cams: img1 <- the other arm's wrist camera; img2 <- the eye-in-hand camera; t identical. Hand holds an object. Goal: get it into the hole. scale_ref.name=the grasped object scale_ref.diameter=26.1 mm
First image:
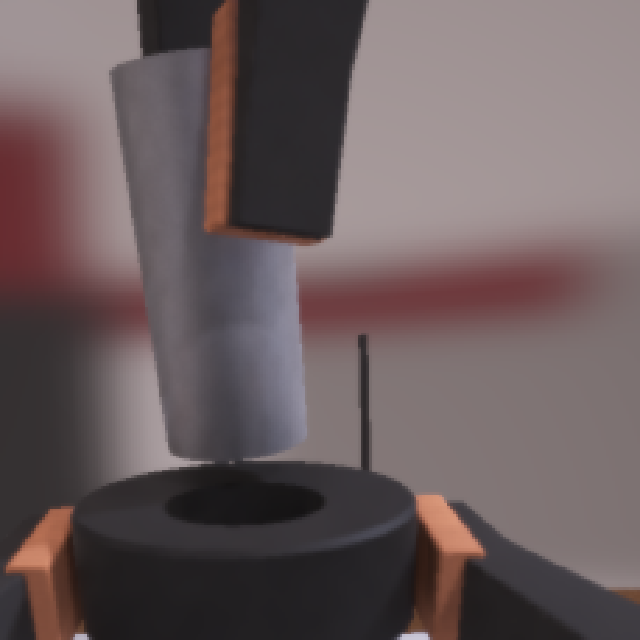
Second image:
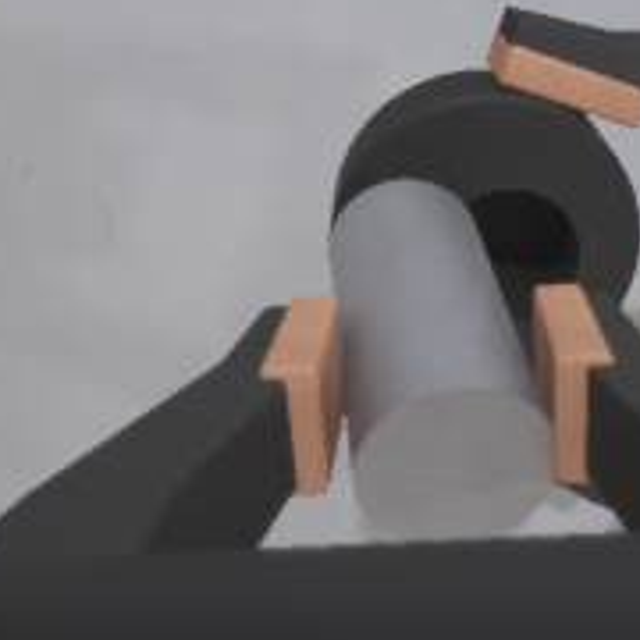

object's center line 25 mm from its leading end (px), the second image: (422, 326)
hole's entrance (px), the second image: (508, 258)
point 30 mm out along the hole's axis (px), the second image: (531, 335)
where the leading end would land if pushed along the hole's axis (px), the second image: (403, 234)
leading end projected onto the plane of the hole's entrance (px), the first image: (239, 474)
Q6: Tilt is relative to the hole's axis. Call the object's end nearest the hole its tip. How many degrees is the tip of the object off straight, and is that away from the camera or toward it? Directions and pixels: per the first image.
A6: 6.3°, away from the camera
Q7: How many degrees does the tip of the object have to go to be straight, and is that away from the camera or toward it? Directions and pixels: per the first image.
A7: 6.3°, toward the camera
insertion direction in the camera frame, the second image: [-0.08, -0.49, 0.87]
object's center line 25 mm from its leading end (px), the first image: (221, 298)
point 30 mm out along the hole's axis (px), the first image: (236, 309)
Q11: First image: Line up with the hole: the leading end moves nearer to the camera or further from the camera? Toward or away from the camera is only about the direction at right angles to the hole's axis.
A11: nearer
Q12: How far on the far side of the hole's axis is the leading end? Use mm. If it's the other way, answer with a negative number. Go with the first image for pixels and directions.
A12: 19.9
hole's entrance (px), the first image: (244, 502)
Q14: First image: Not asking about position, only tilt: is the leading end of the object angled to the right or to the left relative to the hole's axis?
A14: right
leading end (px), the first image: (237, 438)
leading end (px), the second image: (404, 249)
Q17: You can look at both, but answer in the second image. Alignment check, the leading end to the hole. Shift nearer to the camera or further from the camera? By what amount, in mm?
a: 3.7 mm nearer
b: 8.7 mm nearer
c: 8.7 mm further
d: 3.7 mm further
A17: c
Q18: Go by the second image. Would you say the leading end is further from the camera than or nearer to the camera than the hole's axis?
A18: nearer
